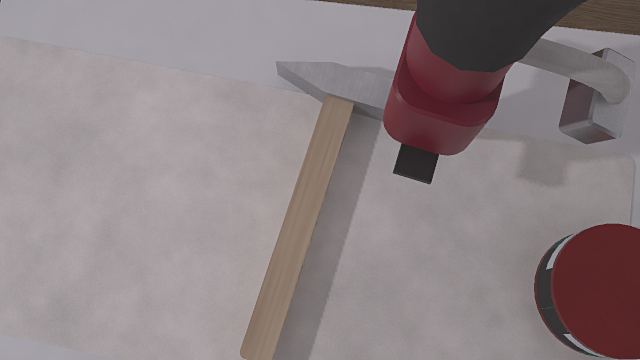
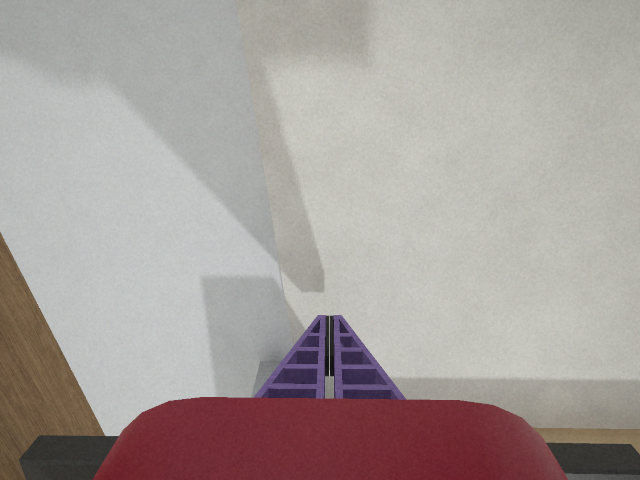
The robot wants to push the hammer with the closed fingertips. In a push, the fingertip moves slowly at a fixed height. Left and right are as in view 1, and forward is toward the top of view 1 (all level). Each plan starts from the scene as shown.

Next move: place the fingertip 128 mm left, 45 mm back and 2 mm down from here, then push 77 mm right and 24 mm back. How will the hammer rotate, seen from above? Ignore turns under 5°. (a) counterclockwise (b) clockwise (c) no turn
a

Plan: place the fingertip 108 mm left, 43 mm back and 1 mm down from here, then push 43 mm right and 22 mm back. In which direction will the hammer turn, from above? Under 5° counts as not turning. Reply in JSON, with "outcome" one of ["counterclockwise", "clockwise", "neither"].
{"outcome": "counterclockwise"}

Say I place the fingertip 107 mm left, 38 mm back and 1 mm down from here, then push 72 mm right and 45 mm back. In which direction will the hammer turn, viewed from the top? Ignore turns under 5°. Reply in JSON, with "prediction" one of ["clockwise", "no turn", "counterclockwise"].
{"prediction": "counterclockwise"}

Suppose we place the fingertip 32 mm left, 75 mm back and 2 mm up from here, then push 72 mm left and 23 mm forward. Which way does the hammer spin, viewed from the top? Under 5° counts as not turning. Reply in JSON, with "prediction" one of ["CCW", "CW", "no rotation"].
{"prediction": "CW"}

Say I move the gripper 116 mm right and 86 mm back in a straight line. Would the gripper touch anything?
Yes

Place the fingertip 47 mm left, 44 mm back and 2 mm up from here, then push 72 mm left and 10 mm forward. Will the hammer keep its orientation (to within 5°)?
No.

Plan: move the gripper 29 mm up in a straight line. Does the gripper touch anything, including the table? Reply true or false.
false

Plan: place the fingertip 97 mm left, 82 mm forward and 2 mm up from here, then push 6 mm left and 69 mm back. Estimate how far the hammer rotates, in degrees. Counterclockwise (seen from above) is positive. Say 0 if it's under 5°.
35

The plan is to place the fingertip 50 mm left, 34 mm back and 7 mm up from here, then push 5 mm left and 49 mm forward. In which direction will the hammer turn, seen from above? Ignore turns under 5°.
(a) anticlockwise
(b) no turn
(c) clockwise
c

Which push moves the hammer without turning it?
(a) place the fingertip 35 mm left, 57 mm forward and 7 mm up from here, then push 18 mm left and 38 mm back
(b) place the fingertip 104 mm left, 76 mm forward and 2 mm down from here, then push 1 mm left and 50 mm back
(a)

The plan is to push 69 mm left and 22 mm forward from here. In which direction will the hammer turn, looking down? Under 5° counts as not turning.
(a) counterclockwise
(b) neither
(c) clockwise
b

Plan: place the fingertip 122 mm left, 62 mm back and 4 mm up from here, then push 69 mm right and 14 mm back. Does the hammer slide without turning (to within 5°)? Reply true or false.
false

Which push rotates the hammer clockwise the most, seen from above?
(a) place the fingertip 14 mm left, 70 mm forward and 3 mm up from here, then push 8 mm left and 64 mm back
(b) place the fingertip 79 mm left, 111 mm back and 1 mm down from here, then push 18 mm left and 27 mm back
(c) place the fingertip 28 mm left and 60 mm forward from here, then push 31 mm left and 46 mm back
(a)
